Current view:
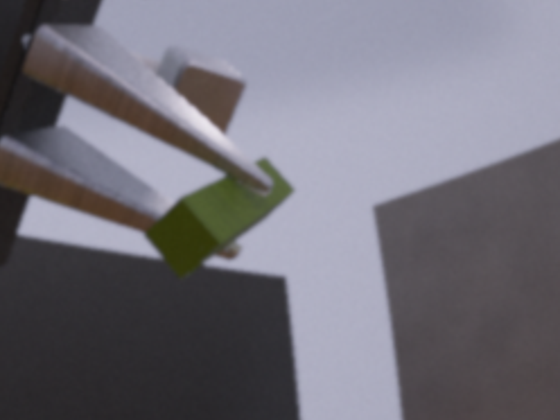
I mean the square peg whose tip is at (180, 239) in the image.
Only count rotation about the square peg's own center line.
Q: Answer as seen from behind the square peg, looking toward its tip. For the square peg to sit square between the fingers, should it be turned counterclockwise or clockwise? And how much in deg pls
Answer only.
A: 20.0° clockwise

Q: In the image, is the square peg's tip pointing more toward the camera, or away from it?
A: Toward

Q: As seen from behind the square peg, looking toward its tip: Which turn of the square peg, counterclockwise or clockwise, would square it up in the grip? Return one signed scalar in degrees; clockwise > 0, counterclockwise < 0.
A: 20.0
